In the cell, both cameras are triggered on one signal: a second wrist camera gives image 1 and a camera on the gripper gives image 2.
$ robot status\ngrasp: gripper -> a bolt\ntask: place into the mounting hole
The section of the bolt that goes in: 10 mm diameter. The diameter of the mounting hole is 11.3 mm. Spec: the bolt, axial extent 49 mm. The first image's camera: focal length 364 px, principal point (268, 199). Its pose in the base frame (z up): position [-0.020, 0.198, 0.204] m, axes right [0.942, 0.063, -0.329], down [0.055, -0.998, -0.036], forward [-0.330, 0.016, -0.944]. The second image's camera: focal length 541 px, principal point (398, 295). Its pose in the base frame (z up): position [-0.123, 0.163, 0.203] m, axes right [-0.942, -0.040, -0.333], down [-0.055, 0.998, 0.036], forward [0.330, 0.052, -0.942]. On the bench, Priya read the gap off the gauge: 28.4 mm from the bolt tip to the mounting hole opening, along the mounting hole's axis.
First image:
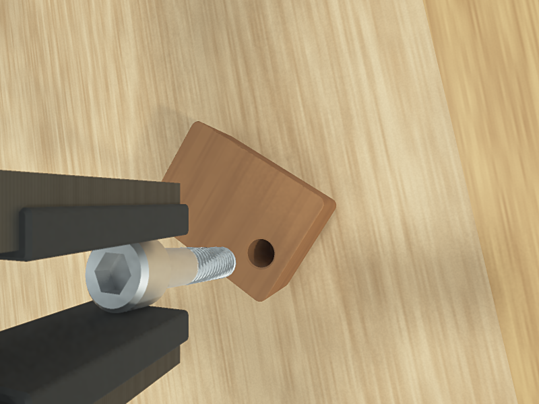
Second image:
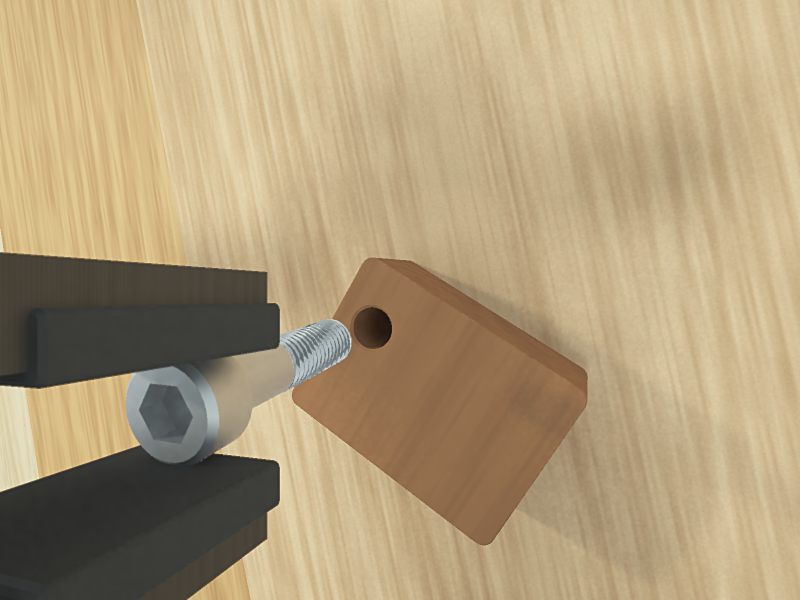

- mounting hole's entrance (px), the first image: (260, 253)
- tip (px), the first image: (222, 262)
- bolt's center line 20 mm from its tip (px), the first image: (189, 265)
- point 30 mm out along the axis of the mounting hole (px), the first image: (227, 263)
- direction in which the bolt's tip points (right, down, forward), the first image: [0.32, 0.12, 0.94]
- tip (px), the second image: (331, 340)
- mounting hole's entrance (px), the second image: (371, 328)
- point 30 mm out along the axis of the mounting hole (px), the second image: (318, 341)
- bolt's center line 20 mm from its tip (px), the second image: (282, 362)
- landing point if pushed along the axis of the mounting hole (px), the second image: (379, 328)
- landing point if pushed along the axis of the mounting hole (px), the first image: (254, 253)

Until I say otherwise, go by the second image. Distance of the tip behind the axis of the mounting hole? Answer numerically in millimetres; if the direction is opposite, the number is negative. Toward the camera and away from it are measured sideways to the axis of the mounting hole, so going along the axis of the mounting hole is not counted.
-2.3

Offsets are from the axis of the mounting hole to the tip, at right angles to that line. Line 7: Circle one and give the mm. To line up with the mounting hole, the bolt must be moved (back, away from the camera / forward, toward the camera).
Back, away from the camera, 2.3 mm

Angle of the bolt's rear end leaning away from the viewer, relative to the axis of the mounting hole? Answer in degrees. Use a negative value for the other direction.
1
